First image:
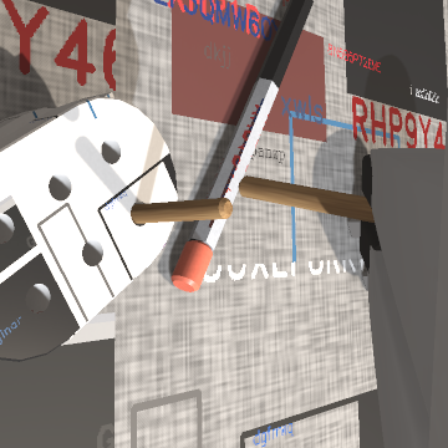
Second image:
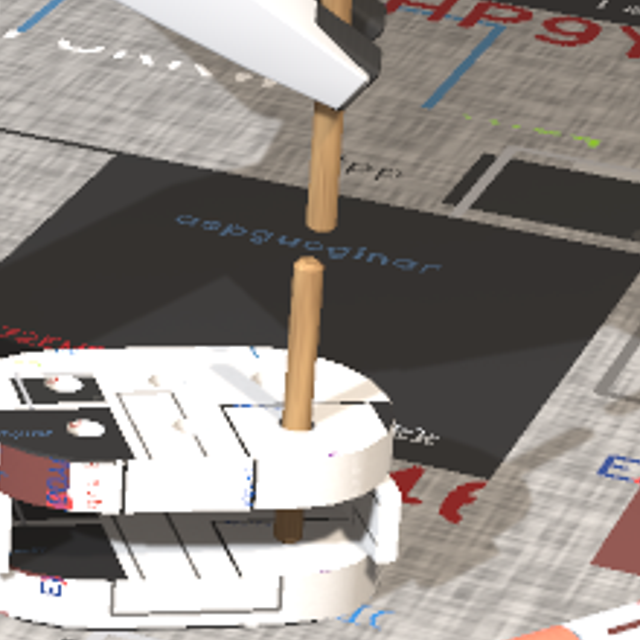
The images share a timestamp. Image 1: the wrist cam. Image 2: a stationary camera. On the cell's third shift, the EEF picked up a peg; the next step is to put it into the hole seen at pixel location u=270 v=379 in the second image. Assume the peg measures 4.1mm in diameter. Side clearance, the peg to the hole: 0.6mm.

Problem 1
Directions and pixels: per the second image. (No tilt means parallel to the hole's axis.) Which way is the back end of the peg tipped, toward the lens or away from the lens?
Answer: Toward the lens

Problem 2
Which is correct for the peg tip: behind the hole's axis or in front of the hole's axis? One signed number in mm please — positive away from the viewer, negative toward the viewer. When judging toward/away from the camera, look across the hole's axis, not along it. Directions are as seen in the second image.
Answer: -10.6

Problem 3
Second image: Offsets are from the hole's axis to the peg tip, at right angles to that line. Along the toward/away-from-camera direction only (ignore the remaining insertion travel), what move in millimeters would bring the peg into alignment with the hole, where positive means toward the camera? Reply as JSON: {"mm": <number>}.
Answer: {"mm": -10.6}
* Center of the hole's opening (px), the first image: (111, 151)
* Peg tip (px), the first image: (242, 185)
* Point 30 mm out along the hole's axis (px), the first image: (220, 135)
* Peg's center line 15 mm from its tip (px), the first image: (308, 198)
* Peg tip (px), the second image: (321, 227)
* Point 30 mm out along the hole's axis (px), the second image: (284, 185)
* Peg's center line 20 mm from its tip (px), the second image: (329, 107)
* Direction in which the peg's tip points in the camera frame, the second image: [0.01, 0.87, 0.49]
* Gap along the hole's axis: 28.4 mm
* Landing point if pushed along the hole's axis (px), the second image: (306, 413)
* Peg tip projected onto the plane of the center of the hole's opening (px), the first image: (140, 194)

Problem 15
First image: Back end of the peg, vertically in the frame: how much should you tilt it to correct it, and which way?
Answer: 13°, up

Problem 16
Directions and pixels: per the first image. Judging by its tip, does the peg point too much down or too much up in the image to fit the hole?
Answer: up
